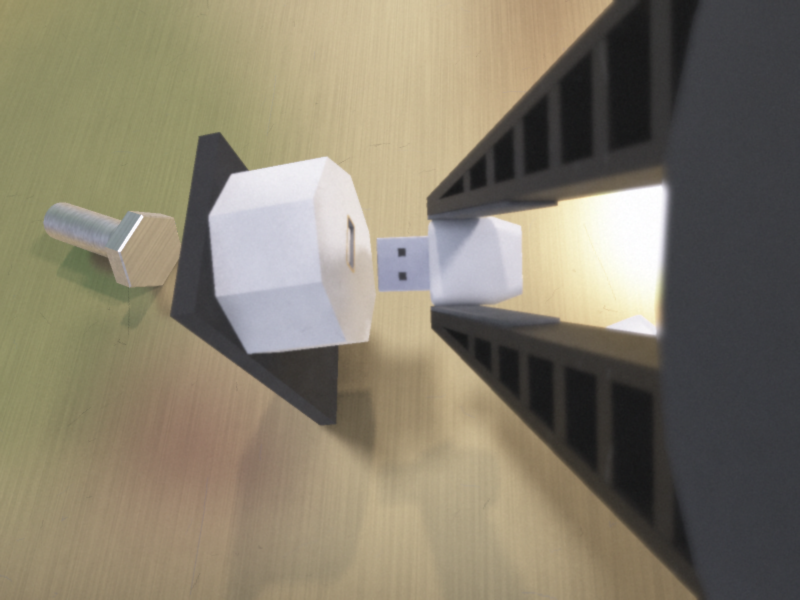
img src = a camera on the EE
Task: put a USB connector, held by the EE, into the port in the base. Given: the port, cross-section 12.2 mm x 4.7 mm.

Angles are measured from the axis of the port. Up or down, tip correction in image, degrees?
Down 6°
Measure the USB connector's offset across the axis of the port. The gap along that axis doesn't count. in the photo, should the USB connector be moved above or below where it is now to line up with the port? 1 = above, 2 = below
1
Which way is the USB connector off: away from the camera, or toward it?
toward
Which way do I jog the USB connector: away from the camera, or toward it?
away
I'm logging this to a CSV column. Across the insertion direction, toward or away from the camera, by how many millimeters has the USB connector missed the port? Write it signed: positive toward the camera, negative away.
2.8
